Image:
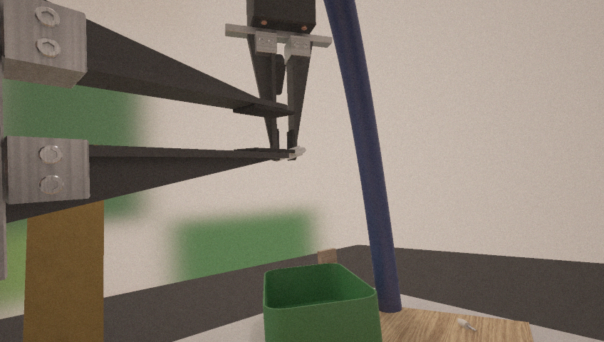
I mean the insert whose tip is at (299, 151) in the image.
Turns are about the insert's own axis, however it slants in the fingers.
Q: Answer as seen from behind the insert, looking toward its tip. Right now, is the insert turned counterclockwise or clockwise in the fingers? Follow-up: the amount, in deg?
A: 17° clockwise
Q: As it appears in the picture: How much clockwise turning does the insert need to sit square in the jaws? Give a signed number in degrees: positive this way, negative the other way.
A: +17
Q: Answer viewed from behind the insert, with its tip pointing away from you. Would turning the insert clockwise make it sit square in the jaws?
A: No
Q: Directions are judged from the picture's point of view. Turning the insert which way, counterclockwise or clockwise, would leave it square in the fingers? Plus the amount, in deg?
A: 17° clockwise
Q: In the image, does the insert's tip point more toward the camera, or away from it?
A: Toward
